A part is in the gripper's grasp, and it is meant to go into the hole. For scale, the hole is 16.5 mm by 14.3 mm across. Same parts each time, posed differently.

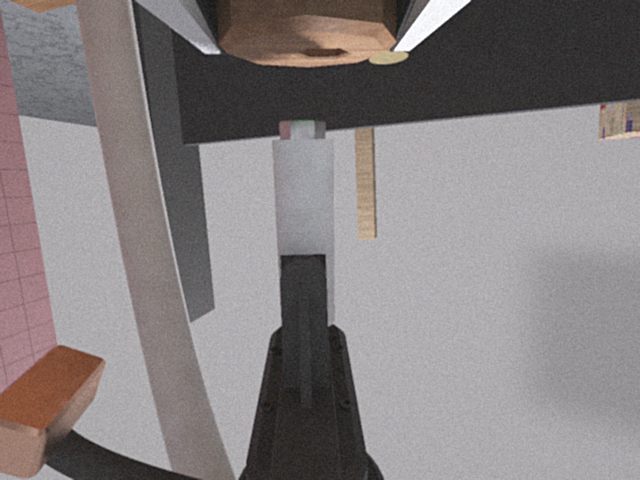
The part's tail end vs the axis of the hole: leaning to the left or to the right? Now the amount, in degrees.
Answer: 0°
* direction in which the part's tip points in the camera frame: [-0.02, -0.96, -0.28]
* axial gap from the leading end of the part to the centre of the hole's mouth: 19.1 mm

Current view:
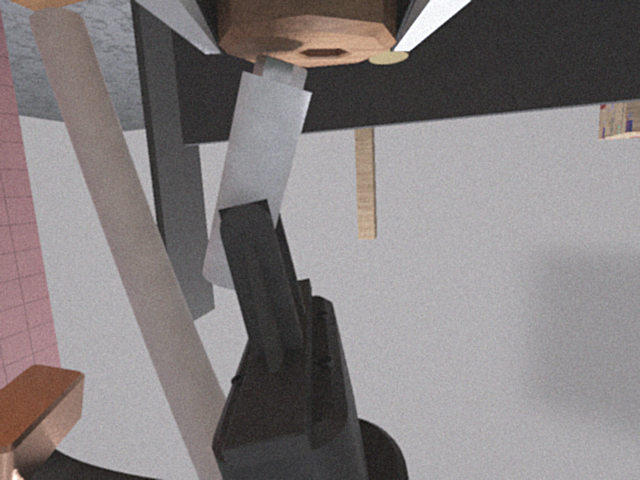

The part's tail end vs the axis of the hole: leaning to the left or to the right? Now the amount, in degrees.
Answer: 17° left
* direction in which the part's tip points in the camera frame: [0.28, -0.90, -0.34]
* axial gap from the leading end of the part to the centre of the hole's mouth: 3.6 mm

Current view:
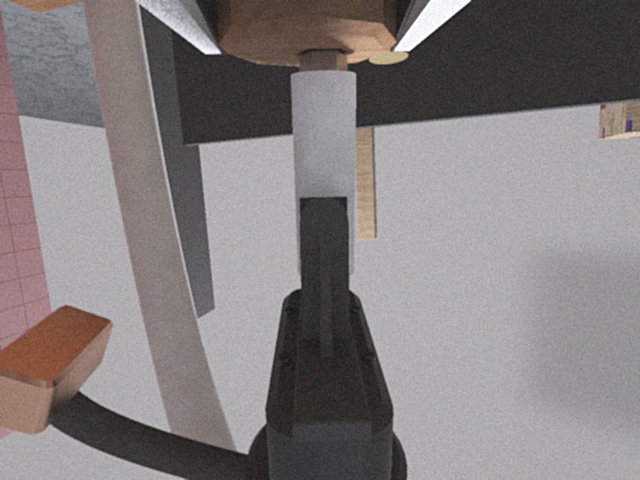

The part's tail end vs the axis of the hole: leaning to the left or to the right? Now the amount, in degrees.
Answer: 0°
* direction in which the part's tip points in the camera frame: [-0.02, -0.96, -0.28]
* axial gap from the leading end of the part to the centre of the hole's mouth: 0.1 mm

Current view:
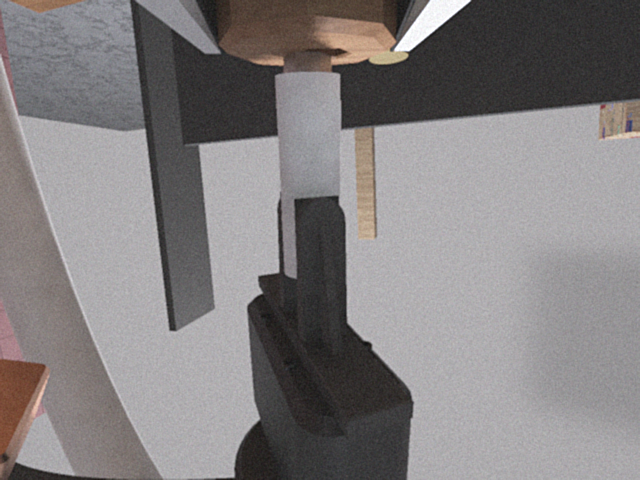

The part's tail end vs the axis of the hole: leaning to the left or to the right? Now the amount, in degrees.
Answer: 0°
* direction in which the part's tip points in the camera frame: [-0.02, -0.95, -0.30]
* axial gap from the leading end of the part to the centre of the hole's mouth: 0.3 mm

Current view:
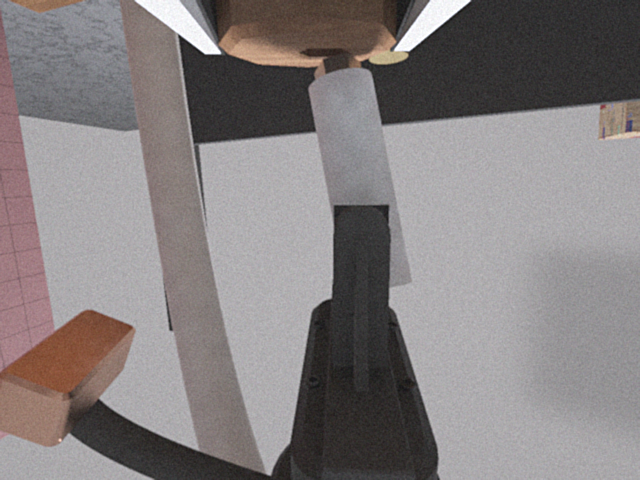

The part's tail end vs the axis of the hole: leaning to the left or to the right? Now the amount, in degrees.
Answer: 10° right
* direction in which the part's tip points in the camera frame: [-0.18, -0.98, 0.06]
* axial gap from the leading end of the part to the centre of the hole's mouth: 2.8 mm
